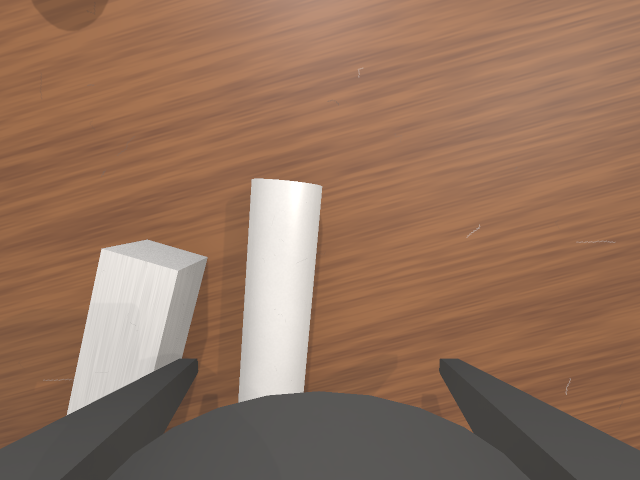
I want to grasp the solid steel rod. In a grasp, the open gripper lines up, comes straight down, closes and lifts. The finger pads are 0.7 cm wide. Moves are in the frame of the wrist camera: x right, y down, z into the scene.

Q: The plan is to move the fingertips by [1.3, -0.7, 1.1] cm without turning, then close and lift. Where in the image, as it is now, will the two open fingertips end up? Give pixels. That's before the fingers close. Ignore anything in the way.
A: [238, 337] and [459, 337]

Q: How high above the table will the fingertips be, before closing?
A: 1.0 cm

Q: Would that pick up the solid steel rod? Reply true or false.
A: true

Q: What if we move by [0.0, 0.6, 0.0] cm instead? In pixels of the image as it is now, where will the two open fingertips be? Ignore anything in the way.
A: [197, 379] and [439, 379]

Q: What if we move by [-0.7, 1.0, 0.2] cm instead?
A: [182, 387] and [421, 387]
